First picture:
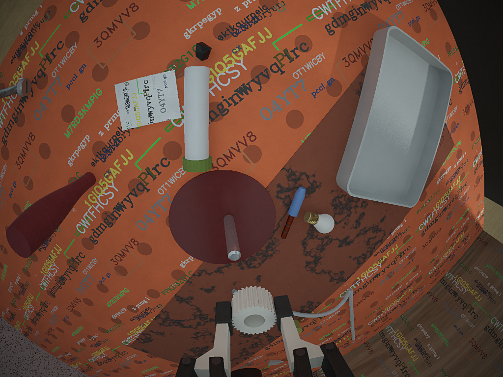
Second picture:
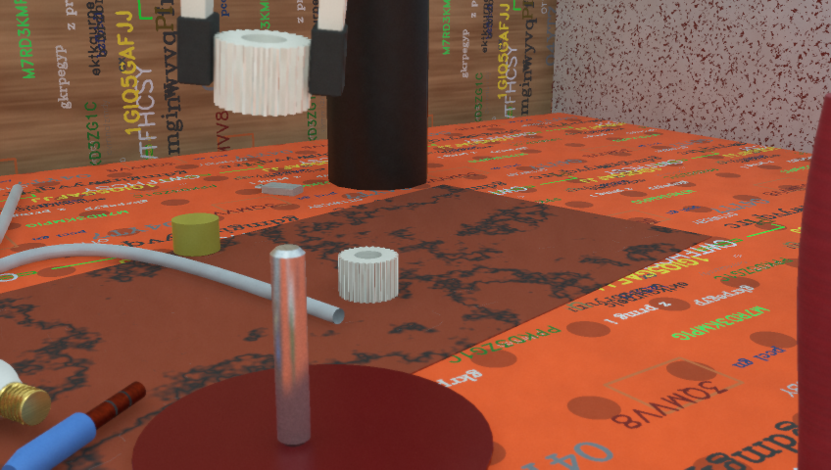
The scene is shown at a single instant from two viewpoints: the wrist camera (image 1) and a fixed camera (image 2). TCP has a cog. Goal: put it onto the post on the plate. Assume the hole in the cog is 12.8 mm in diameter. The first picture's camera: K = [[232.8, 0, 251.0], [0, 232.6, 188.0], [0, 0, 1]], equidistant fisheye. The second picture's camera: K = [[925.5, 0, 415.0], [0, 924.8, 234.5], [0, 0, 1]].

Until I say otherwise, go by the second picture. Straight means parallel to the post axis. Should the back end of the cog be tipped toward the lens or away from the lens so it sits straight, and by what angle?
Away from the lens, 7°
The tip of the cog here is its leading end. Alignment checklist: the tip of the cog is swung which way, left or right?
left
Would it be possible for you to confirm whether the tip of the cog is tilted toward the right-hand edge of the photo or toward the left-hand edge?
It is tilted toward the left-hand edge.
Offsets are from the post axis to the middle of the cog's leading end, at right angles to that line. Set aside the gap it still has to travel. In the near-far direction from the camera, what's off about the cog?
It's too far from the camera.
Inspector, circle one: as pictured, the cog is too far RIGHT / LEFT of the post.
Left
